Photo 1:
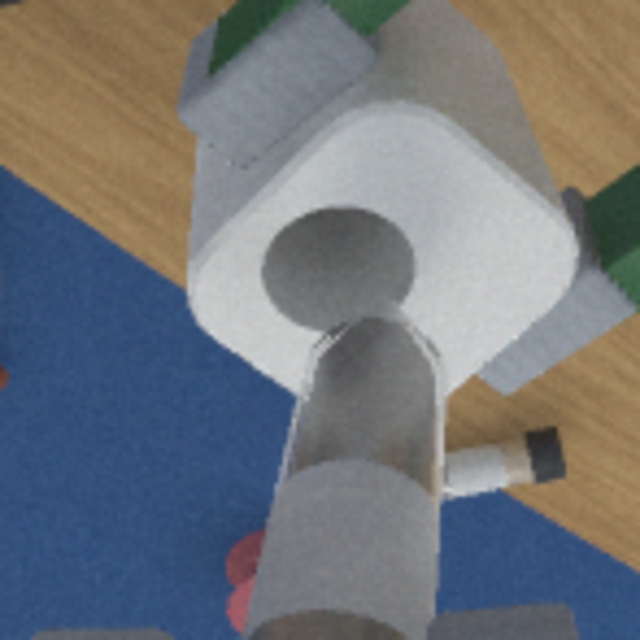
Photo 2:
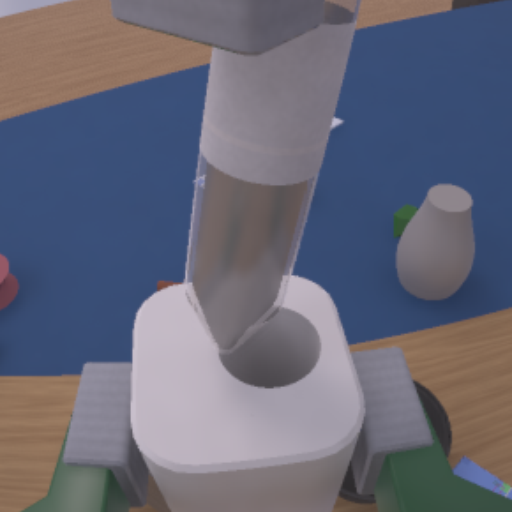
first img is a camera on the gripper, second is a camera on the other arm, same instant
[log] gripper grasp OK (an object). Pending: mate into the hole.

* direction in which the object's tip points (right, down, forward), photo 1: [0.10, -0.37, 0.92]
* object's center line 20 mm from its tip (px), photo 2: [243, 242]
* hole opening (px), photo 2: [269, 344]
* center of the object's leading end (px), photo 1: [384, 311]
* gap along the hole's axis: 0.5 mm
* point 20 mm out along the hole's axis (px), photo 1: [353, 403]
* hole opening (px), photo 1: [339, 271]
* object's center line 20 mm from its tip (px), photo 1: [368, 429]
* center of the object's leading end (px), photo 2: [224, 345]
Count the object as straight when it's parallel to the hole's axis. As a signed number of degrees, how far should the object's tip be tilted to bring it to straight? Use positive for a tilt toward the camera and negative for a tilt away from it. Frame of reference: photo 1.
+6°
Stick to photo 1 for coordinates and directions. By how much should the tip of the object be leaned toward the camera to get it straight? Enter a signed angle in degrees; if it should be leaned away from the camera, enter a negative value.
6°
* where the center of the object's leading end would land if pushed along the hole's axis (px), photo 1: [384, 309]
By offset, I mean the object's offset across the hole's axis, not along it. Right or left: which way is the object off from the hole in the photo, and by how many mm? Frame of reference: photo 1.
Right, 4.0 mm
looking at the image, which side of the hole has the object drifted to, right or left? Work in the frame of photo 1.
right
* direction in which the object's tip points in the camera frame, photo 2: [-0.17, 0.87, 0.45]
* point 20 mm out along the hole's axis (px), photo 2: [269, 248]
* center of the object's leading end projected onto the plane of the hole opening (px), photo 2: [224, 347]
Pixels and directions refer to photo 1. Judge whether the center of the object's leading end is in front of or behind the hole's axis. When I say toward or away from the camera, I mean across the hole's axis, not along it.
behind
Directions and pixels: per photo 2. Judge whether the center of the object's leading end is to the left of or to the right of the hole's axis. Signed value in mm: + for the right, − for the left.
-6.6
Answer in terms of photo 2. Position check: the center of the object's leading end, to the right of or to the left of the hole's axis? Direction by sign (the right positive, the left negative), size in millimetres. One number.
-6.6
